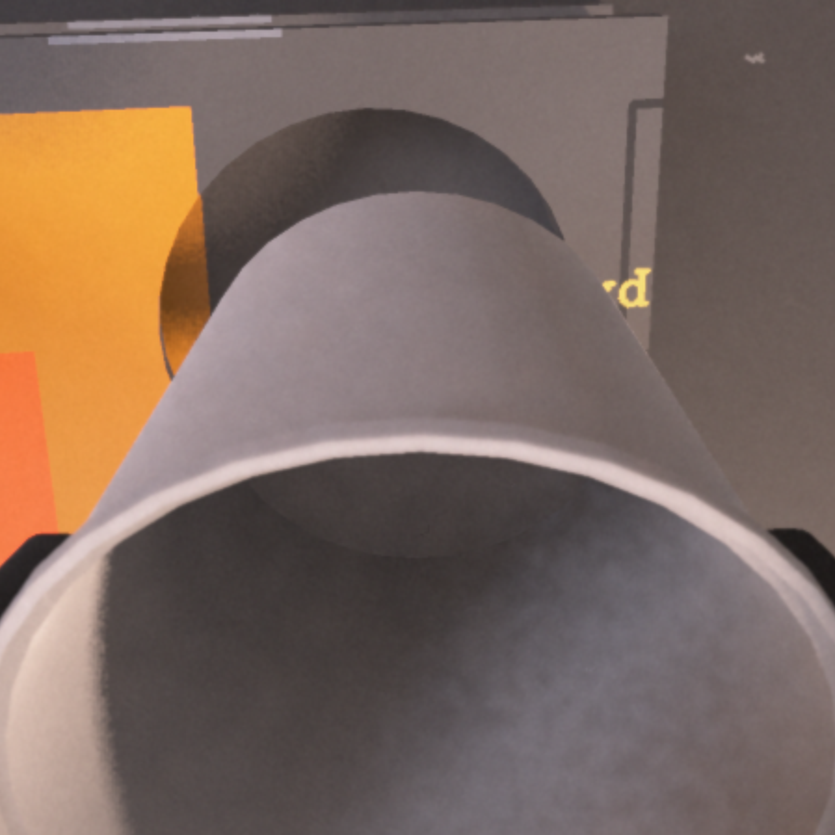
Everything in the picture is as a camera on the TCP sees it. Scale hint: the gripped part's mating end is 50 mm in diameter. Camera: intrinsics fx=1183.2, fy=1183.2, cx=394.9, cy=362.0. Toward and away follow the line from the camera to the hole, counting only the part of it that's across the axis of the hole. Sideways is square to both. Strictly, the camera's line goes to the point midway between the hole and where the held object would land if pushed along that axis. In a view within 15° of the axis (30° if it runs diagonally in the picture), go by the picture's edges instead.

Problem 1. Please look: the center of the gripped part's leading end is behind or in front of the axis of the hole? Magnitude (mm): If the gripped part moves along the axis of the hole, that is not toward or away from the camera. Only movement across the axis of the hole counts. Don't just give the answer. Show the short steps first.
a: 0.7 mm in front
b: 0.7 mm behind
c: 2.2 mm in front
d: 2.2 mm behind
Leading end at (416, 391), hole at (371, 319)
Gap along the axis ≈ 35.0 mm
Pushed straight in, it lands at (375, 302)
Its miss has a component of 14.2 px toward the viewer
Scale that way ≈ 6.52 px/mm
Offset = 14.2 / 6.52 = 2.2 mm
Answer: c
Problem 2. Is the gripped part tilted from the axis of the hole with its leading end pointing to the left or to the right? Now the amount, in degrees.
12° right
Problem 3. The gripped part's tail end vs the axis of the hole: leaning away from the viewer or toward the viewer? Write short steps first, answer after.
Leading end at (416, 391)
50 mm back along its center line: (418, 715)
If it were straight, that would be at (523, 628)
The difference has a component of 47.9 px away from the viewer
At about 10.43 px/mm, that's 47.9 / 10.43 = 4.6 mm
Its tail end leans asin(4.6 / 50) = 5° that way, so its leading end points toward the viewer
Answer: away
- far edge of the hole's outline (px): (445, 488)
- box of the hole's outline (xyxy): [159, 109, 572, 506]
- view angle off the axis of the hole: 20°
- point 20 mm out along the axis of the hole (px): (392, 367)
